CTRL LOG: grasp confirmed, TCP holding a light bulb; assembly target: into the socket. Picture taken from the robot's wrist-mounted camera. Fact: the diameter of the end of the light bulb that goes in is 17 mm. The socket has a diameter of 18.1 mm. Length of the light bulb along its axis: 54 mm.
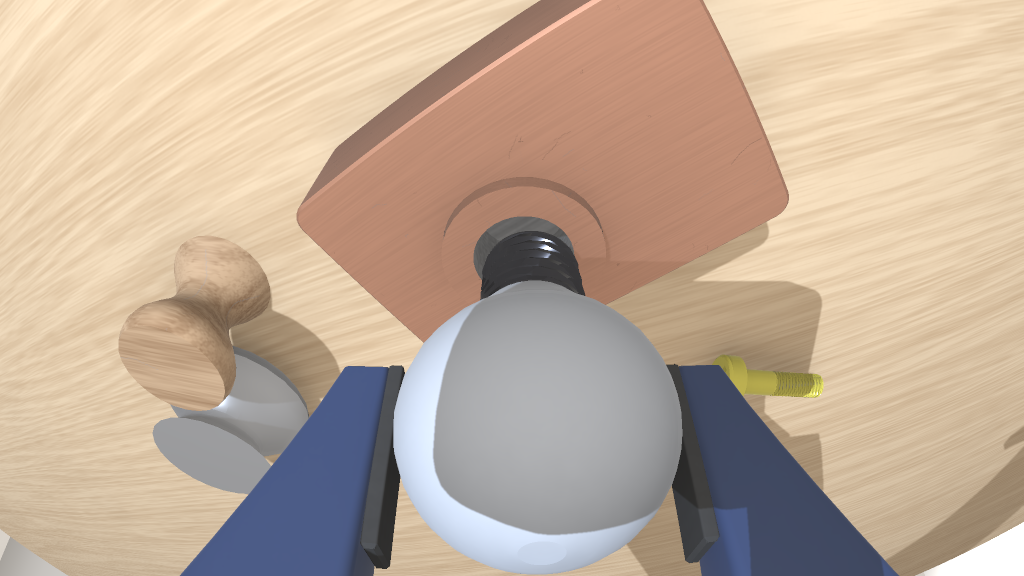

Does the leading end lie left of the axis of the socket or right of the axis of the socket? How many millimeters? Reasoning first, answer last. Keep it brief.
Leading end at [530, 272], socket at [523, 259]
Gap along the axis ≈ 3.7 mm
Pushed straight in, it lands at [530, 259]
Its miss has a component of 6.4 px right
Scale that way ≈ 5.6 px/mm
Offset = 6.4 / 5.6 = 1.1 mm
Final answer: Right, 1.1 mm

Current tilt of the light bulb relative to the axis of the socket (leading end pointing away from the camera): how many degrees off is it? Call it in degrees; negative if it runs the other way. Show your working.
If it were straight, the light bulb would be seen about 38° from end-on
It's seen about 30° from end-on
Its back end leans 38 - 30 = 8° closer to the camera, so its leading end points farther from the camera
Final answer: +8

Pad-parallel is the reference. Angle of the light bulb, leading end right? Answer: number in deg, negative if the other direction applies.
+1
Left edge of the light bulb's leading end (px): [486, 273]
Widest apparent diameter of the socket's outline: 101 px
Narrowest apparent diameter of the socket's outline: 81 px
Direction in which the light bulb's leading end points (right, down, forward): [0.01, -0.52, 0.86]
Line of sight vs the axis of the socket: 36°
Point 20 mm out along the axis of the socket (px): [526, 338]
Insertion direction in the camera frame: [0.00, -0.63, 0.78]
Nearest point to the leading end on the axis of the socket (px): [524, 271]
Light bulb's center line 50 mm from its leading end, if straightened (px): [543, 550]
